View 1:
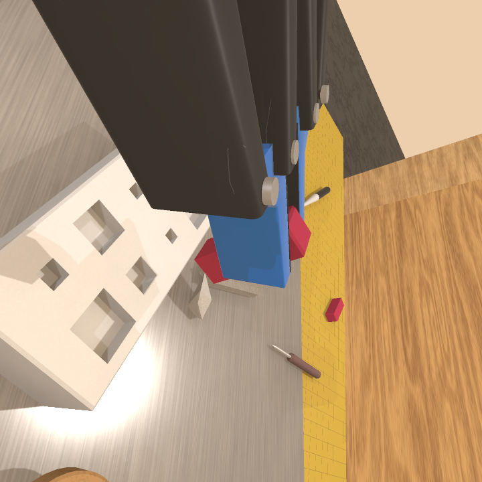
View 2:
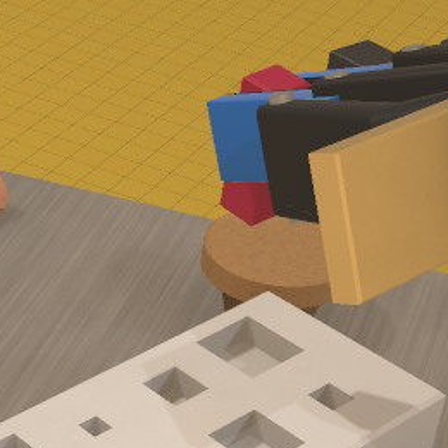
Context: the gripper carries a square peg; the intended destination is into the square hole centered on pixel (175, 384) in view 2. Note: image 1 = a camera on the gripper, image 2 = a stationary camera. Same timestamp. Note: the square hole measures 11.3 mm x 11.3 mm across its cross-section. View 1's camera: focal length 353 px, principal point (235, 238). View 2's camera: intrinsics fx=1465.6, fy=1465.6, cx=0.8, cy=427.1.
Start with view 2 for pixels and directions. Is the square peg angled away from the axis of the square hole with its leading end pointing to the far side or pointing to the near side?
far side

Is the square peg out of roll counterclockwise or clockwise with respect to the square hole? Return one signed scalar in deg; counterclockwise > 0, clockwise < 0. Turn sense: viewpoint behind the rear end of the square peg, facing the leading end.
-2

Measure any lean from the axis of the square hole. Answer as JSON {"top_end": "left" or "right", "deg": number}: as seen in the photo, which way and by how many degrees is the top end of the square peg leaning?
{"top_end": "right", "deg": 2}

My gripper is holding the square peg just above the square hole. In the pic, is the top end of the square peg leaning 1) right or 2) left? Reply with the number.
1

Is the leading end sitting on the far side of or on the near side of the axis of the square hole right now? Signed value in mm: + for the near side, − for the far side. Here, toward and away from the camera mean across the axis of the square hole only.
-5

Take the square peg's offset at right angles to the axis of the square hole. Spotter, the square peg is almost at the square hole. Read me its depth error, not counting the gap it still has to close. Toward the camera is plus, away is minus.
-5 mm
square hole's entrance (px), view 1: (142, 274)
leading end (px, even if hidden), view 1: (208, 261)
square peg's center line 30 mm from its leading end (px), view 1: (291, 233)
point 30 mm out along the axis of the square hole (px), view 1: (195, 261)
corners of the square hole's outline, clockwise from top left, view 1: (141, 256), (157, 275), (144, 294), (126, 274)
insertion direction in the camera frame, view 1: [-0.79, 0.22, 0.57]
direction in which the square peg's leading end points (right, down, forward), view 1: [-0.76, 0.29, 0.58]
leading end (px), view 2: (251, 210)
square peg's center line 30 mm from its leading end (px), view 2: (275, 90)
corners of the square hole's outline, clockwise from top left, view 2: (142, 382), (175, 365), (209, 387), (175, 404)
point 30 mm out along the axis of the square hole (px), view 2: (188, 279)
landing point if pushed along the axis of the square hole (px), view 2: (226, 379)
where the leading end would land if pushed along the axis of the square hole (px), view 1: (118, 283)

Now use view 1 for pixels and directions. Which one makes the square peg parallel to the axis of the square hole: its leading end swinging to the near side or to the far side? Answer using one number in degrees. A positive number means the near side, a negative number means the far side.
1

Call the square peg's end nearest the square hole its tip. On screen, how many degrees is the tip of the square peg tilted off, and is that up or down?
4°, down

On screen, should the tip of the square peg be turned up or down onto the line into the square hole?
up
